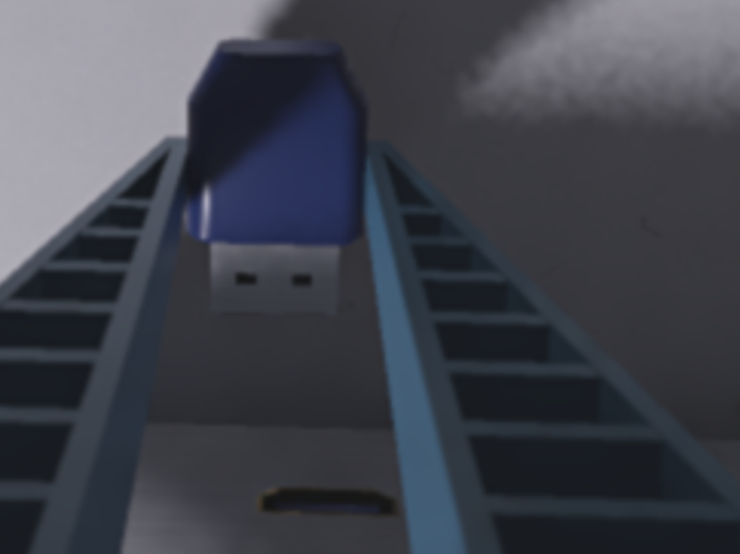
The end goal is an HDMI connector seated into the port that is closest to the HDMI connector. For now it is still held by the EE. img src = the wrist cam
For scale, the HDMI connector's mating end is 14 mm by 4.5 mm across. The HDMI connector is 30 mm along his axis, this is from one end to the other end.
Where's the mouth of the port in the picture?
(327, 501)
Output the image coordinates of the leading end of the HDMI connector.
(273, 306)
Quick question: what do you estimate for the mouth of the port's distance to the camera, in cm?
16.7 cm
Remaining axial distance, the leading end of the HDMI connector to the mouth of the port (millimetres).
18.7 mm
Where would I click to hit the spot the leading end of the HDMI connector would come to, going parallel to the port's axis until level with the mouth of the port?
(269, 460)
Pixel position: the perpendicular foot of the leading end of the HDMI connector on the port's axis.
(332, 339)
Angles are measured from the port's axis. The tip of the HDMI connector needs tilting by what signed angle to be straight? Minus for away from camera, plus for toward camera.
+3°
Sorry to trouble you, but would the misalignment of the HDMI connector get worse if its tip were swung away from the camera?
Yes
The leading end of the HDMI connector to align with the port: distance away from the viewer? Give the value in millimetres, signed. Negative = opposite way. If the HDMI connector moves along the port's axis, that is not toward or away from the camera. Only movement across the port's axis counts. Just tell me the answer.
-8.5
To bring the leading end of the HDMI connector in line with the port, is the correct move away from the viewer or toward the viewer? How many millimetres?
8.5 mm toward
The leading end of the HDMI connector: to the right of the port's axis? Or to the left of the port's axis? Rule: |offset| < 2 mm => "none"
left
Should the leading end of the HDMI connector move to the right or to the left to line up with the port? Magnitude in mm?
6.6 mm right
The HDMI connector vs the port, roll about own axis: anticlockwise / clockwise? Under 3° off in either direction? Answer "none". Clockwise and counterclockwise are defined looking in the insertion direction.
none
